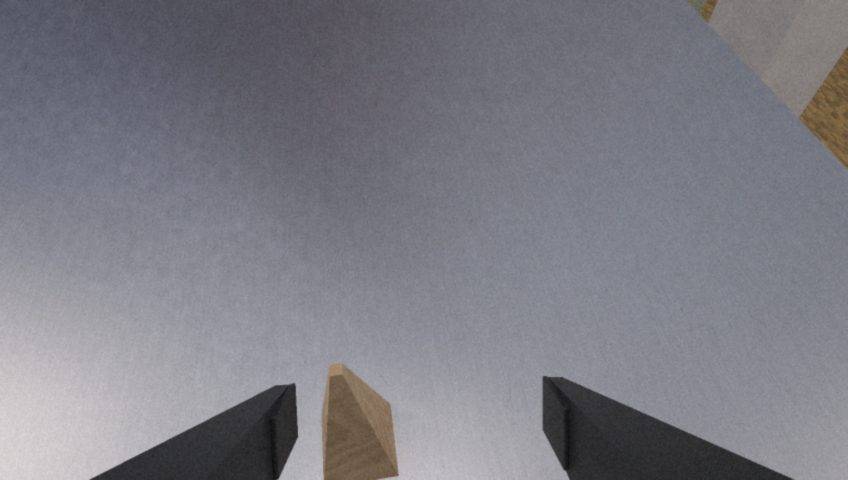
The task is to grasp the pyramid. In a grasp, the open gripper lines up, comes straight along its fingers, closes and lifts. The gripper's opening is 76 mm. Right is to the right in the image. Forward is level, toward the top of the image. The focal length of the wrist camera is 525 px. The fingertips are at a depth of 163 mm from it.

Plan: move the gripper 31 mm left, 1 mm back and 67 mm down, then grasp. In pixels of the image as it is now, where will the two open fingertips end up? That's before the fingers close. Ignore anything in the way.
(253, 475) and (439, 469)

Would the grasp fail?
Yes.
